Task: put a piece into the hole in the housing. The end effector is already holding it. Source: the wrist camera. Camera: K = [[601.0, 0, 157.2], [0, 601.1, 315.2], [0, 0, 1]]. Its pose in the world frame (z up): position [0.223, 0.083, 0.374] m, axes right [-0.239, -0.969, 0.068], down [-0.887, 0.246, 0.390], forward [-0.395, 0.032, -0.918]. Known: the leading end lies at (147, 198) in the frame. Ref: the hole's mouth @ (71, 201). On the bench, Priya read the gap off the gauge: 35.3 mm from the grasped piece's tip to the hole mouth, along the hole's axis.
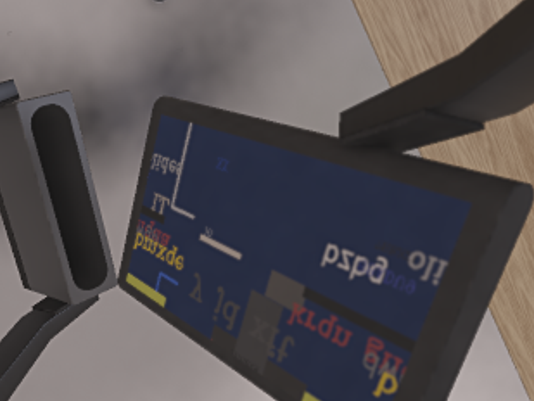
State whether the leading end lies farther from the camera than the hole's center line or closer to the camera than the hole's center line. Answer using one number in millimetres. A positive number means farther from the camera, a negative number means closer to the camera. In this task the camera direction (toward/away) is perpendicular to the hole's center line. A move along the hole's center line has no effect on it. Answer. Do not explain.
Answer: 5.6

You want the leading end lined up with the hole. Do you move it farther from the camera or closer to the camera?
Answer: closer

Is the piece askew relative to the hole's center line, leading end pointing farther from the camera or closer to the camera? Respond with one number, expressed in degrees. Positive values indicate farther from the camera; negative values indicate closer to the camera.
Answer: 1.4

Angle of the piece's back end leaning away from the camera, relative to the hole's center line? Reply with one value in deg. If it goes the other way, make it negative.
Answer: -1.4

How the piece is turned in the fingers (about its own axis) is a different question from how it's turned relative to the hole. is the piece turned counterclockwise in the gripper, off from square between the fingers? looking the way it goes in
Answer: yes

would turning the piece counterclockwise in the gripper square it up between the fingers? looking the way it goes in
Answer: no

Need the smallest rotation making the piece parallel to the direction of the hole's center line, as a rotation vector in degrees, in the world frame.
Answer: [6, 10, 7]

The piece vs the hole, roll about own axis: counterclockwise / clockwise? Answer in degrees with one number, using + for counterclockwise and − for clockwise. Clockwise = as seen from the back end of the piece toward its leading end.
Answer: -20.6

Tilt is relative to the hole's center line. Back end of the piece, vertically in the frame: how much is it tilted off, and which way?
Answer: 13.3°, down

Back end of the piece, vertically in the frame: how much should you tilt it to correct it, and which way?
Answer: 13.3°, up

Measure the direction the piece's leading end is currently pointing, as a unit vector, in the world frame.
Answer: [0.20, 0.46, -0.86]
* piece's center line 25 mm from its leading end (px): (198, 223)
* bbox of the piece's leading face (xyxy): [117, 97, 179, 289]
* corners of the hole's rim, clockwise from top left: (25, 109), (65, 100), (111, 280), (77, 295)
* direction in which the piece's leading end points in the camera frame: [-0.56, -0.40, 0.73]
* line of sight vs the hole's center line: 29.5°
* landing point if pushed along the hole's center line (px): (86, 195)
